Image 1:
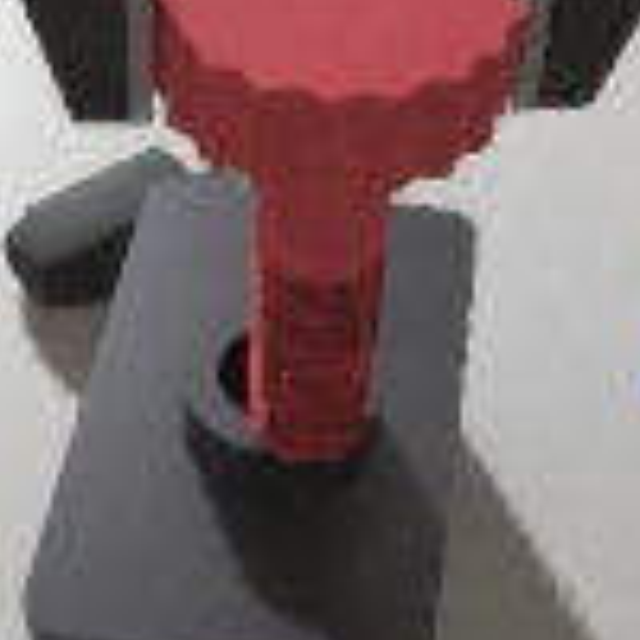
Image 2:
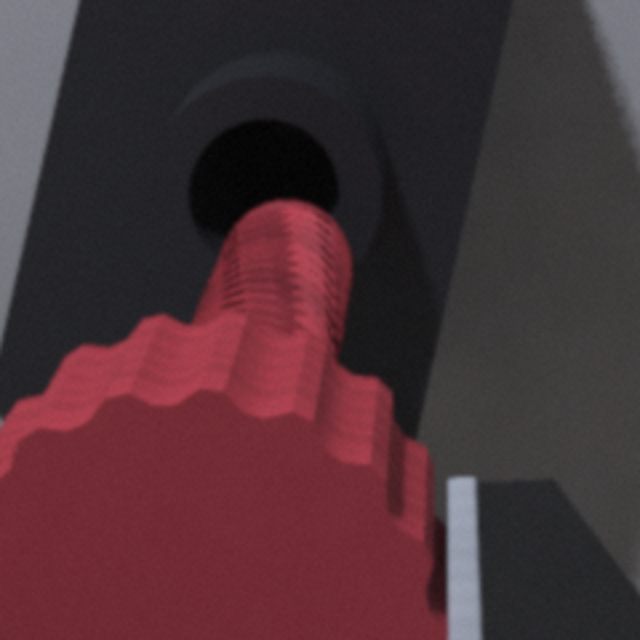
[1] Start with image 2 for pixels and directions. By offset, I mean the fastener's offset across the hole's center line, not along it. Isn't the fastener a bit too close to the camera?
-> No
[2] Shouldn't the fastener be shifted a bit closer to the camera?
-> Yes
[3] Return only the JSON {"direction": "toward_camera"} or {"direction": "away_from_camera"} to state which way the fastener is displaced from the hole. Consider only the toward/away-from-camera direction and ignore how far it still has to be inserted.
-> {"direction": "away_from_camera"}
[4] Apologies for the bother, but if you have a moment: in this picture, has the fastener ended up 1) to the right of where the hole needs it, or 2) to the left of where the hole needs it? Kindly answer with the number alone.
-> 1
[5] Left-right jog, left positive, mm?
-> 3.9 mm
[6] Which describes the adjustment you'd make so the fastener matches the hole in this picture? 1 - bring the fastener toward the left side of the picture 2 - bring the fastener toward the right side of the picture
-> 1
